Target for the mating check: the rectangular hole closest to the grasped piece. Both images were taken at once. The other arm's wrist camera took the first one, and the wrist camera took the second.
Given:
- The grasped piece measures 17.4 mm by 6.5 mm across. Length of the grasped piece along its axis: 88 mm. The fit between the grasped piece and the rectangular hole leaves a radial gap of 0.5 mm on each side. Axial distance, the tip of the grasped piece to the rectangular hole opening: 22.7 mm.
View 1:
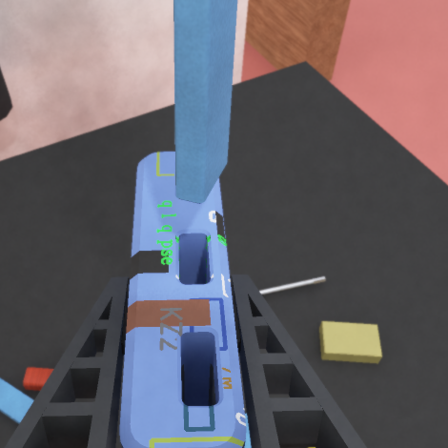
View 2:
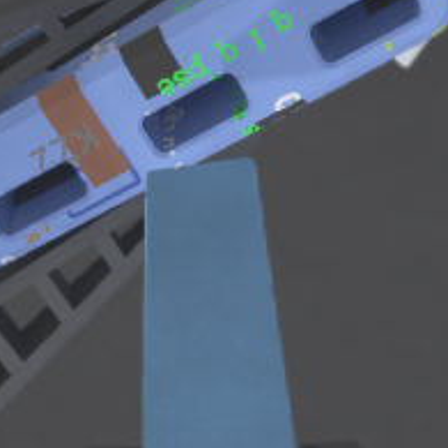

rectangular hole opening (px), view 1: (193, 255)
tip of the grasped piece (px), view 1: (202, 180)
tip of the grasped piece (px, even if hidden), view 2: (202, 181)
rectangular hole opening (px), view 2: (195, 115)
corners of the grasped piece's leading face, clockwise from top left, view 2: (149, 172), (250, 159), (254, 189), (154, 202)
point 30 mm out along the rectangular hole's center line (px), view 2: (196, 193)
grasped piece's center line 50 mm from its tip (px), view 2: (213, 352)
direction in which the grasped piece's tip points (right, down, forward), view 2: [-0.06, -0.59, 0.81]
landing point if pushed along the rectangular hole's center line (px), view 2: (200, 123)
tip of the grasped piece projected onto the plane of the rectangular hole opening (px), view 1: (200, 255)

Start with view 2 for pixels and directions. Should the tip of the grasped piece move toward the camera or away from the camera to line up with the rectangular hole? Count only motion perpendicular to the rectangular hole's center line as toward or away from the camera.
toward

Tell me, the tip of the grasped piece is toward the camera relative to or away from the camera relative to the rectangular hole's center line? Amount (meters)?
away, 0.0015 m

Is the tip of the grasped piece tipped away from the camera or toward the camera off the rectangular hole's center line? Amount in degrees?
0.0°

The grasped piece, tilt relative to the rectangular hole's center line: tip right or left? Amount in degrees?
left, 1.2°

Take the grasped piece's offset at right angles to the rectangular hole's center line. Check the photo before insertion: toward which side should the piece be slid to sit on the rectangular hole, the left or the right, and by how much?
The left, 1.0 mm

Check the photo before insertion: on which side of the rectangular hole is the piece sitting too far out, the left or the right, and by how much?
The right, 1.0 mm

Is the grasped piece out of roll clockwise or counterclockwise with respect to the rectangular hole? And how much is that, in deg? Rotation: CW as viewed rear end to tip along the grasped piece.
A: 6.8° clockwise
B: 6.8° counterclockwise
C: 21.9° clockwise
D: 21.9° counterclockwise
C

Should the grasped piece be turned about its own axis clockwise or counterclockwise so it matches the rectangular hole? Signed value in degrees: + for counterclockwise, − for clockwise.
21.9

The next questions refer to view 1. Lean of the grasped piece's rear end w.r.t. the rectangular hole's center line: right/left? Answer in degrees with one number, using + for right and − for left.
0.5

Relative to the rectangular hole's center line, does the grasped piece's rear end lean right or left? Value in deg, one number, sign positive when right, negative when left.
0.5
